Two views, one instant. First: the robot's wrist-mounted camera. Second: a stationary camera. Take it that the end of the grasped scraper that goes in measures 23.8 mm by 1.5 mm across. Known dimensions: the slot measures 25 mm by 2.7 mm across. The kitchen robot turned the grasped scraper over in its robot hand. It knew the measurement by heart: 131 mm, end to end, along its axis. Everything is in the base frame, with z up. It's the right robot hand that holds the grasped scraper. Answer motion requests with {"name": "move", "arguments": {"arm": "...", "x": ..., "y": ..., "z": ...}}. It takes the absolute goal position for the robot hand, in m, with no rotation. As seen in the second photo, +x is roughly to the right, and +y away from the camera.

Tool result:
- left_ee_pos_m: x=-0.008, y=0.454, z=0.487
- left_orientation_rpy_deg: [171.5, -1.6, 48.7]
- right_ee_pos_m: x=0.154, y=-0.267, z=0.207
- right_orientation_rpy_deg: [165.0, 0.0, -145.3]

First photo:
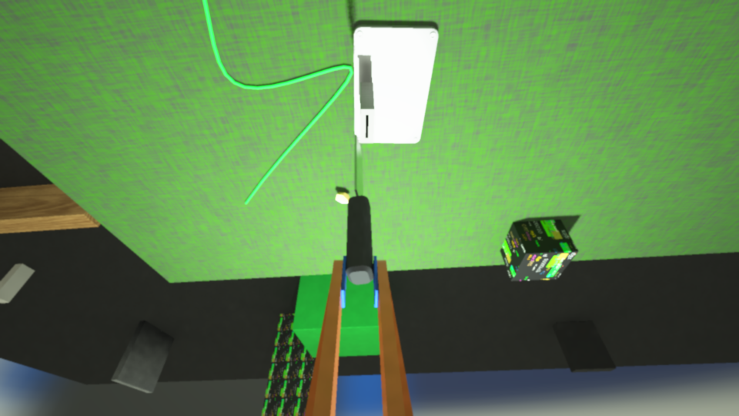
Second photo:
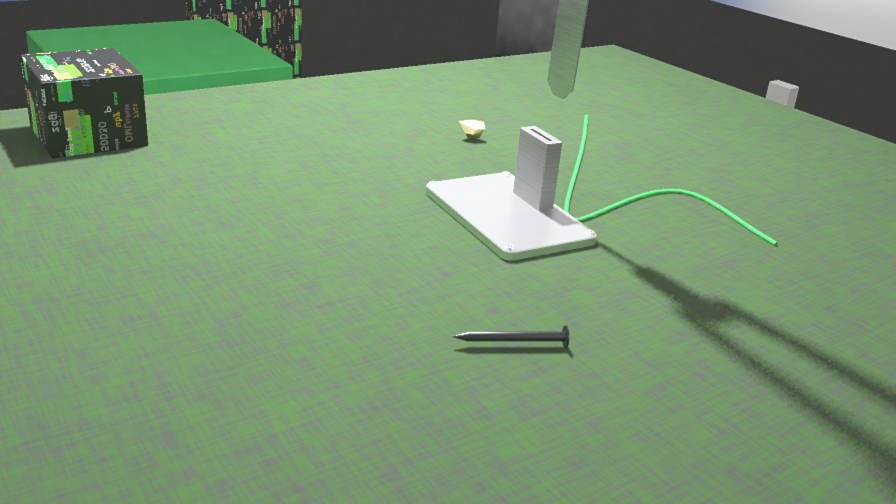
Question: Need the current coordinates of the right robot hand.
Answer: x=0.154, y=-0.267, z=0.207
